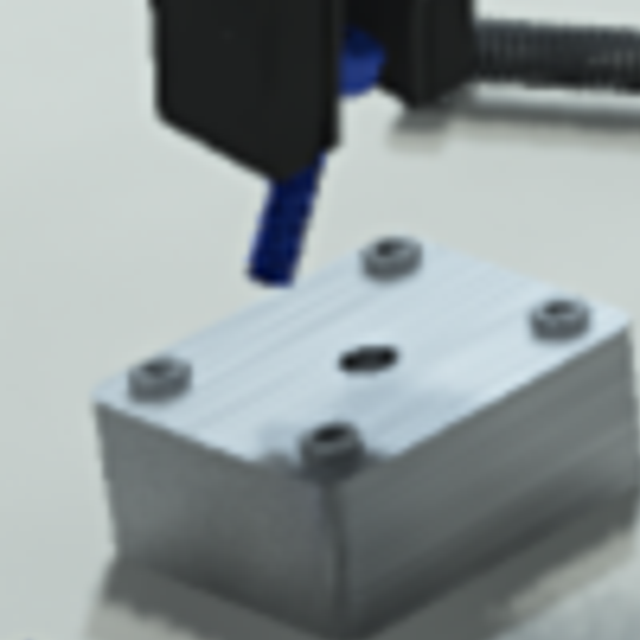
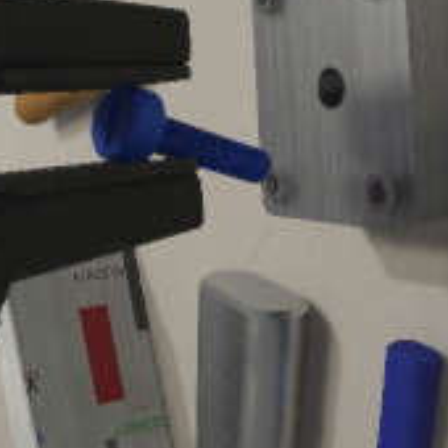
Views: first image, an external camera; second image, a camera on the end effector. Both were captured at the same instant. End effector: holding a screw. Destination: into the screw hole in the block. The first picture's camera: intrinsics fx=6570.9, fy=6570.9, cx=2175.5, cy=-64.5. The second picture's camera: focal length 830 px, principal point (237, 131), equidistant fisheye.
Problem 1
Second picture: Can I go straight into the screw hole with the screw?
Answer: Not yet. Tilt the screw's back end 18° down in the image and 11° away from the camera, pivoting on its tip. Shift the screw 10.4 mm up in the image and 0.8 mm towards the camera. Then slide it straight in.
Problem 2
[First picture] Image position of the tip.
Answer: (269, 279)
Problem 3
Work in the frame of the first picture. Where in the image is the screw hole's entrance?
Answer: (369, 359)
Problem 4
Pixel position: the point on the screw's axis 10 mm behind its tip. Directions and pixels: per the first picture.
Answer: (294, 185)
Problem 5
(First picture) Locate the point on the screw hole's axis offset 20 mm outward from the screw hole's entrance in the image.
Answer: (344, 179)
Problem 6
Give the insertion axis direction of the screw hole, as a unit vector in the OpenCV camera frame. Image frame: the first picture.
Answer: [0.00, 0.91, 0.42]
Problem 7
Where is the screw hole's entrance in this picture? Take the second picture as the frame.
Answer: (330, 88)
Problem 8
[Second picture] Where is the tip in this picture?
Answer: (258, 167)
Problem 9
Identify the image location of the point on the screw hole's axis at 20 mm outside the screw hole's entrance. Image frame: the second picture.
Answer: (216, 93)
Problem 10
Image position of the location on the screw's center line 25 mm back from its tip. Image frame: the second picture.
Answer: (115, 120)
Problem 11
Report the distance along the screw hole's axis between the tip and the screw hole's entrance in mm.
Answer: 13.5 mm
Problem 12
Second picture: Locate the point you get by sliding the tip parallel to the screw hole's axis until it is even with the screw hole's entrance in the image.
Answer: (332, 158)
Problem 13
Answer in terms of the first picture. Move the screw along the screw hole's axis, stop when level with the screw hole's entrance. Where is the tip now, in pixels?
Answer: (286, 402)
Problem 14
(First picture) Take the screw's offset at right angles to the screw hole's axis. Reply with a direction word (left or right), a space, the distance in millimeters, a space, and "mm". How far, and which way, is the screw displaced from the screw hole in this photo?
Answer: left 8.3 mm
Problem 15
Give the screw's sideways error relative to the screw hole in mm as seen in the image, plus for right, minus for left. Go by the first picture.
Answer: -8.3 mm
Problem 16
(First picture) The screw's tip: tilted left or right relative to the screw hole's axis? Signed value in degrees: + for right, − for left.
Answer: -20
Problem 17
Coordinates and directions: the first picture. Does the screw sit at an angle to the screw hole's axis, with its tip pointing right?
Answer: No
